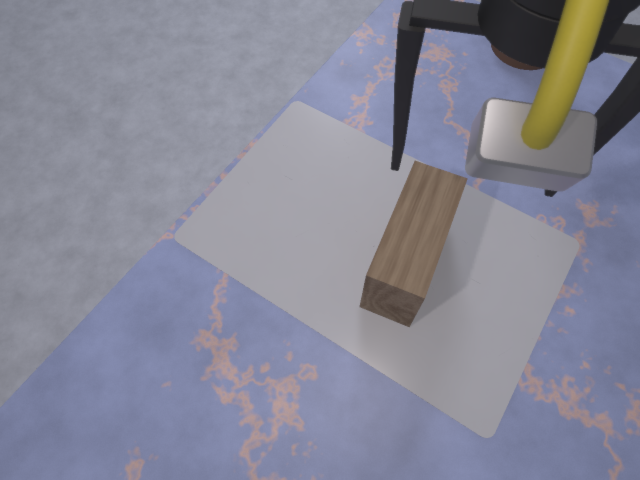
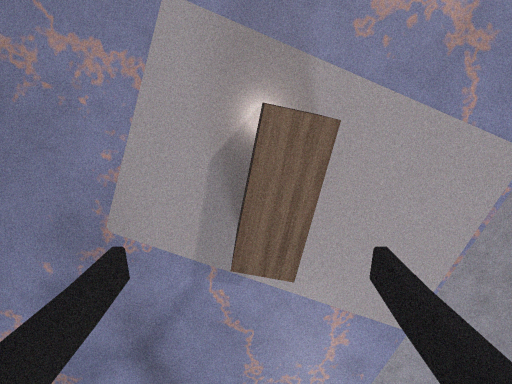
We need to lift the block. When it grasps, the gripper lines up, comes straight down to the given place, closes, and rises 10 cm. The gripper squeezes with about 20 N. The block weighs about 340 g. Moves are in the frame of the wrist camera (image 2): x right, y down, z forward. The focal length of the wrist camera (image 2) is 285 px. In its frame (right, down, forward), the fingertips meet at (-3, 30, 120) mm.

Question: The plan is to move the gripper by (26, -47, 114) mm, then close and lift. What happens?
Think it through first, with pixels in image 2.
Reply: Open fingertips: (221, 171) and (347, 171)
Their height above the table: 53 mm
Way in: clear.
The fingers overlap it by 29 mm from their tips.
Width at the pads: 57 mm
Once gripped, the pads press on it about 10° from head-on.
Weight: about 340 g
Center of mass: (277, 186), 17 mm horizontally from the middle of where it's gripped
The pads can hold that.
Answer: It's held firmly, and lifts cleanly.

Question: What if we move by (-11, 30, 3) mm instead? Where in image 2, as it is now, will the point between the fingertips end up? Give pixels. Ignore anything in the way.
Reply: (222, 331)

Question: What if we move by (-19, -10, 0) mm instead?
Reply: (203, 240)

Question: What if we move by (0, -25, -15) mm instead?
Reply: (248, 205)

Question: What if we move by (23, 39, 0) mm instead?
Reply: (303, 356)
